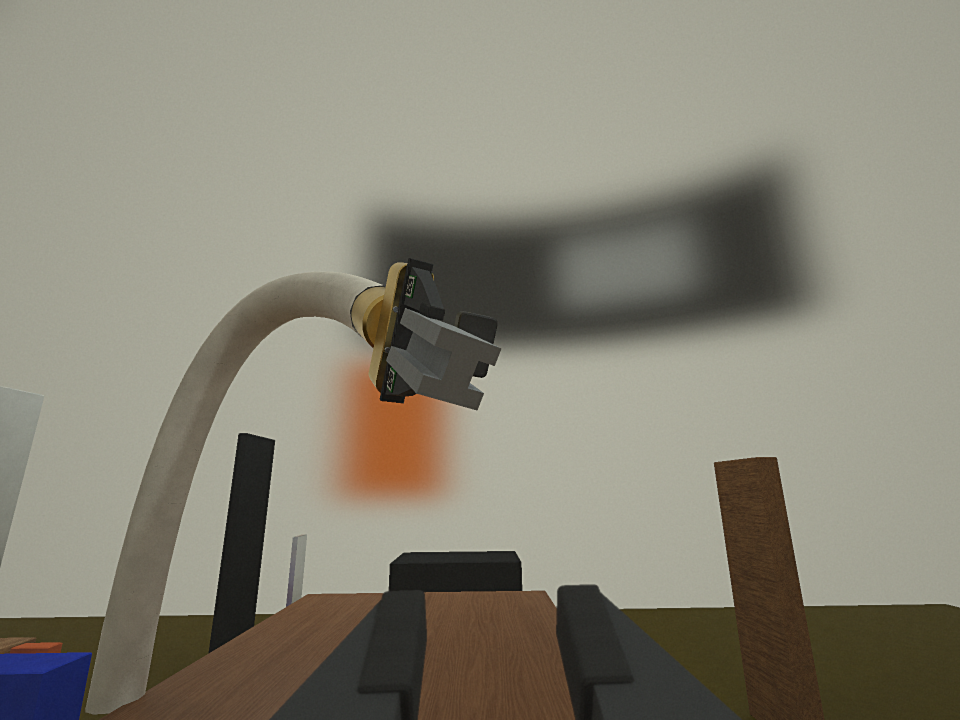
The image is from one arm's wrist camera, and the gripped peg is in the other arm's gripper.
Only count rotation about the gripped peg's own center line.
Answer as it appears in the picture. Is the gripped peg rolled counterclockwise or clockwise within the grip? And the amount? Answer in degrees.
9° clockwise
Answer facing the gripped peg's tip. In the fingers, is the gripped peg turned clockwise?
yes
